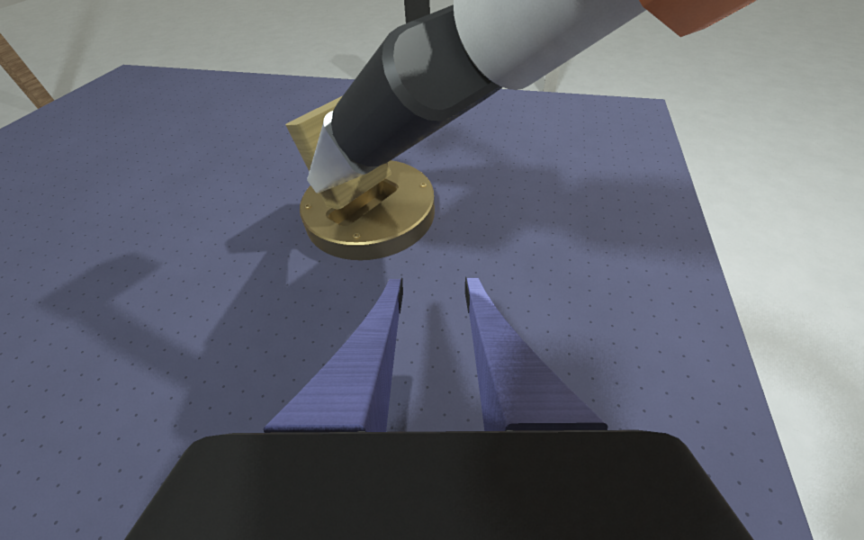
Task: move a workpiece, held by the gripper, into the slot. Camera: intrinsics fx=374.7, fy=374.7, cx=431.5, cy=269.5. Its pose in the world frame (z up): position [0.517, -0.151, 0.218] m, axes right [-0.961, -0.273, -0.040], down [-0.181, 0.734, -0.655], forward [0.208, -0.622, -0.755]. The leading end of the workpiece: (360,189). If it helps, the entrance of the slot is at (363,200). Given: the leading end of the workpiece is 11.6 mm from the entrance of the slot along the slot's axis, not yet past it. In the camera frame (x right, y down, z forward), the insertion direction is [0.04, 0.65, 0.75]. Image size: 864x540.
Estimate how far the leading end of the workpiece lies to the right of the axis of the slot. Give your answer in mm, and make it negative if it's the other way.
-0.6
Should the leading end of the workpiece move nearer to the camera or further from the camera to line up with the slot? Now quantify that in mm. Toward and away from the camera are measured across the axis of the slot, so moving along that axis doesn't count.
further, 0.2 mm
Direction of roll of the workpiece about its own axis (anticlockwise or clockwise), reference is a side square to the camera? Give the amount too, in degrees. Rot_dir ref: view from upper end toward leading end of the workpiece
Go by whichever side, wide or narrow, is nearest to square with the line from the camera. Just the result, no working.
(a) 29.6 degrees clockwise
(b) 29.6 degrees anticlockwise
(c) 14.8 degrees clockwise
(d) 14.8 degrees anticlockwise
b
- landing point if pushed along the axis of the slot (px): (362,200)
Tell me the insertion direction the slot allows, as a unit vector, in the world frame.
[0.00, 0.00, -1.00]
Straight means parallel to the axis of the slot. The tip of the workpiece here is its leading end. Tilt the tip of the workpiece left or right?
Left
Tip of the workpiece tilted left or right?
Right
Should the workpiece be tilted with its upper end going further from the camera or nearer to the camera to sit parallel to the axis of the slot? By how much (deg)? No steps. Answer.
nearer, 14.6 degrees
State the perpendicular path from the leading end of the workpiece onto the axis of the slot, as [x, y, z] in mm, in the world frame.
[-0.4, -0.5, 0.0]
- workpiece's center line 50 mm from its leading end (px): (334,129)
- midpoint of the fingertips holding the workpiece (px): (348,164)
